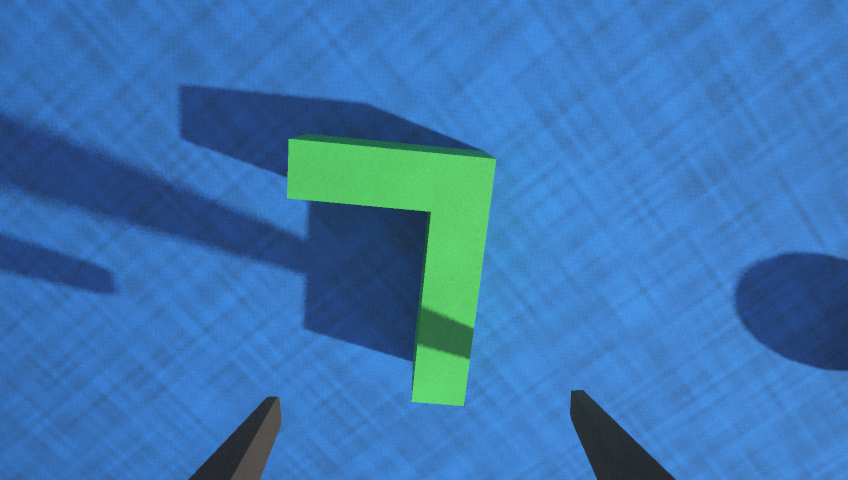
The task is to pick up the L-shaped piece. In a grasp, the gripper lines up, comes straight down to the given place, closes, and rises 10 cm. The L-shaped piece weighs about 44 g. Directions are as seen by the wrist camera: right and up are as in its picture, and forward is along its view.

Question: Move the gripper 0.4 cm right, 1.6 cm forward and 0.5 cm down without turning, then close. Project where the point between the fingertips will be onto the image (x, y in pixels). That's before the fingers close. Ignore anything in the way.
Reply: (437, 403)

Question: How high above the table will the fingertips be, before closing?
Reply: 2.7 cm

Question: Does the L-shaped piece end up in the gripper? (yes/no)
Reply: no

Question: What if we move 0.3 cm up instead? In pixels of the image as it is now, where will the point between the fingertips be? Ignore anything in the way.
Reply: (425, 395)

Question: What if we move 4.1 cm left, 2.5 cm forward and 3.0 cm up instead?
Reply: (299, 288)

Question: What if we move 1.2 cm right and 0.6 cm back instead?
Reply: (471, 412)

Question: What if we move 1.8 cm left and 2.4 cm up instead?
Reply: (360, 319)

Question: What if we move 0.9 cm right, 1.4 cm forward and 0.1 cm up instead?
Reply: (455, 385)

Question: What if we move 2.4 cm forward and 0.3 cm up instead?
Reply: (425, 371)
